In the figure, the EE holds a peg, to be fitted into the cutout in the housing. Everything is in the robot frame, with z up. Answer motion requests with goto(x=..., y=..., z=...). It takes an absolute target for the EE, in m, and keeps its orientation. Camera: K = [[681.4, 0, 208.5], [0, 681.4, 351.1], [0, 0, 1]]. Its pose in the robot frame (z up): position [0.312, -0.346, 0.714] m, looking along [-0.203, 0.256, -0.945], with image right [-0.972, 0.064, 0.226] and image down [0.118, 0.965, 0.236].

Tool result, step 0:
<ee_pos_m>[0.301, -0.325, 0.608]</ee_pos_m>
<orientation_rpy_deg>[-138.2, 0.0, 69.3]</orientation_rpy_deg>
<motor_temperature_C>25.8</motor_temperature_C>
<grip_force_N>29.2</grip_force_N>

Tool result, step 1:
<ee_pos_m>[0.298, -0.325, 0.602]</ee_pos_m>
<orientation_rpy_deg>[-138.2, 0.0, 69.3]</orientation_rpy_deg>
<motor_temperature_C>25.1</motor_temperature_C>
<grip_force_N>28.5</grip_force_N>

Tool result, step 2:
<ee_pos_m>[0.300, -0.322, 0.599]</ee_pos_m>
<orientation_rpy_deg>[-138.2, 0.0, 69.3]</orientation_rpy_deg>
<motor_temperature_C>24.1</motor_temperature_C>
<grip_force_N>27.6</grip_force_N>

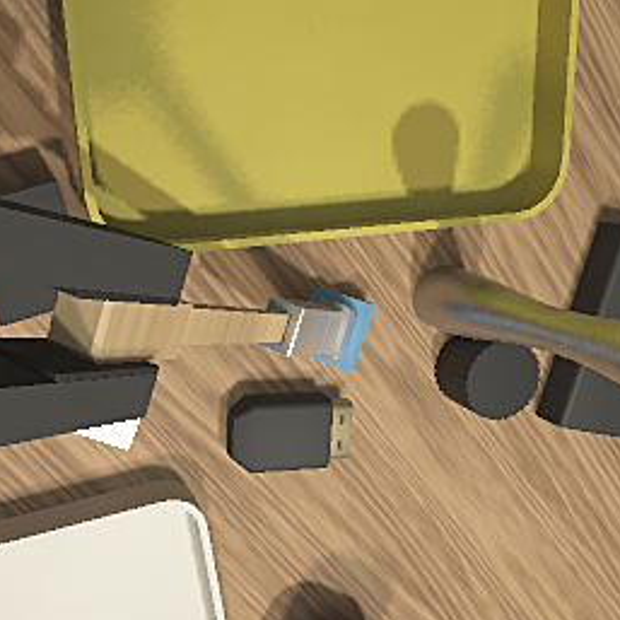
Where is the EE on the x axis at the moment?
0.300 m
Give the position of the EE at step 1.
[0.298, -0.325, 0.602]
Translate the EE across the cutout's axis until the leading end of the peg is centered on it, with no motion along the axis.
goto(x=0.300, y=-0.322, z=0.599)
